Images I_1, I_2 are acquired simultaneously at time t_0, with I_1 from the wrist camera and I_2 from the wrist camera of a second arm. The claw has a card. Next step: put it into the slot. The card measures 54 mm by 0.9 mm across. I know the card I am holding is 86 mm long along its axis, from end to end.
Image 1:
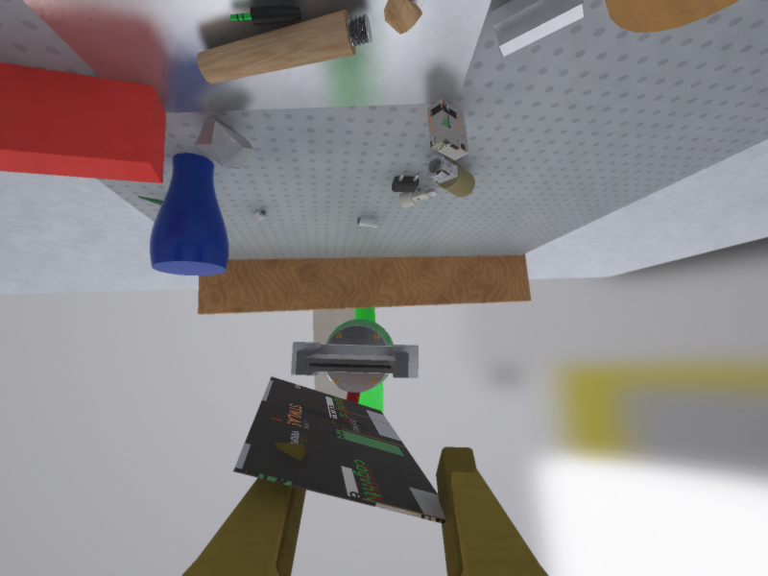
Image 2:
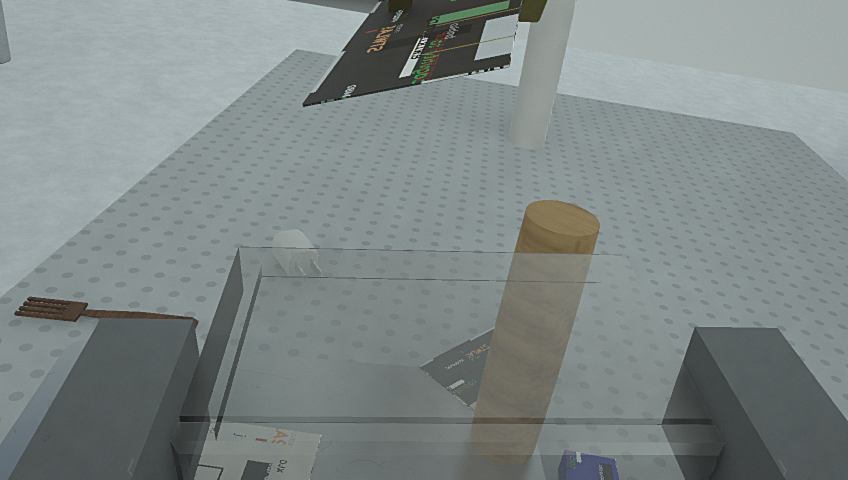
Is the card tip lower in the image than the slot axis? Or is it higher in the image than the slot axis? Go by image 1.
lower
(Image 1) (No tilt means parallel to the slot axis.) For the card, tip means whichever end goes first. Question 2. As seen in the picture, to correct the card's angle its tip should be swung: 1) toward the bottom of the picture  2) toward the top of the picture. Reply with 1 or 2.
1
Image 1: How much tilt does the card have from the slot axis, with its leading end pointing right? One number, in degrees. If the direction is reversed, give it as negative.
-12
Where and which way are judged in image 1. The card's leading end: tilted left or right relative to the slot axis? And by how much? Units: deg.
left, 12 degrees
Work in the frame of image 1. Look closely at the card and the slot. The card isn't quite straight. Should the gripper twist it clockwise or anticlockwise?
anticlockwise
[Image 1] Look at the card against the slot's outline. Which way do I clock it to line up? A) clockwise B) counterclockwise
B
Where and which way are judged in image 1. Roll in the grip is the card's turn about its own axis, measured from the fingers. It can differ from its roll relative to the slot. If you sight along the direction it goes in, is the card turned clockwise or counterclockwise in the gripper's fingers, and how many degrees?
Clockwise, 19 degrees
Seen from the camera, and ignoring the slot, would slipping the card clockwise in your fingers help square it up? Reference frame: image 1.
No
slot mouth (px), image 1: (349, 365)
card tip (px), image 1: (327, 394)
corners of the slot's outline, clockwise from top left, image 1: (309, 363), (390, 365), (390, 368), (308, 366)
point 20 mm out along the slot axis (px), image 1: (347, 369)
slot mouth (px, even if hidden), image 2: (433, 271)
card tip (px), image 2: (400, 86)
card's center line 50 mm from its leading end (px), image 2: (434, 20)
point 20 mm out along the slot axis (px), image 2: (428, 210)
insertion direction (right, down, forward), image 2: [0.04, 0.53, -0.84]
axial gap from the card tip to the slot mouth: 69.8 mm
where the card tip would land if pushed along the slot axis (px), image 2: (406, 238)
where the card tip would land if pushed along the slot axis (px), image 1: (342, 375)
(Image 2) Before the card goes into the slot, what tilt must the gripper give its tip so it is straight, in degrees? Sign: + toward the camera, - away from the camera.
+4°
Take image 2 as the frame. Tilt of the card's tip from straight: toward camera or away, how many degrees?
Away, 4°
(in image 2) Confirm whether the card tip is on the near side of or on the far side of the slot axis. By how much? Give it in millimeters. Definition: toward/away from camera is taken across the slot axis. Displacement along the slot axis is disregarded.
near side, 6.8 mm
